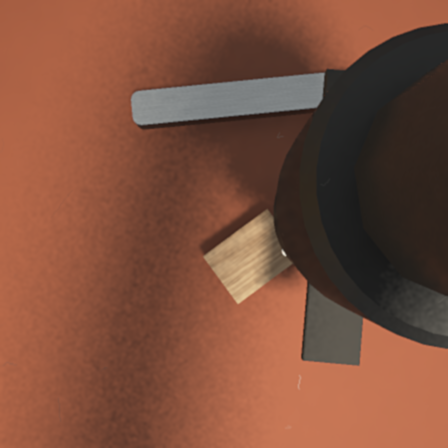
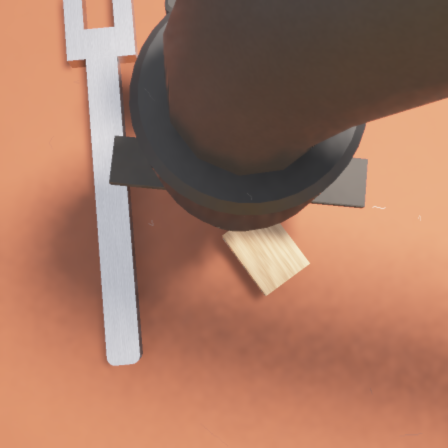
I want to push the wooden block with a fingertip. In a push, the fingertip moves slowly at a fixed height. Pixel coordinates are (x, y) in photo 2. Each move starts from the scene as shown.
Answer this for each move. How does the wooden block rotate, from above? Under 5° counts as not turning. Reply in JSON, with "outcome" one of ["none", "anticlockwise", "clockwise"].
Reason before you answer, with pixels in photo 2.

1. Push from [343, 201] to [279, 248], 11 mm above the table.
Center of mass: [264, 250]
Looking along the push, its line passes 5 mm left of the center of mass.
Pushing on the left turns it clockwise.
Answer: {"outcome": "clockwise"}

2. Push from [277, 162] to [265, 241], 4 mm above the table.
Center of mass: [264, 250]
The line of the push goes through the center of mass.
The fingertip meets that side 45° from head-on, so it slides along it, and the force ends up right of the center of mass.
That turns it counterclockwise.
Answer: {"outcome": "anticlockwise"}

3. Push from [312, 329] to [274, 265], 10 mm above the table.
Center of mass: [264, 250]
The line of the push goes through the center of mass.
That leaves almost no lever to turn it.
Answer: {"outcome": "none"}
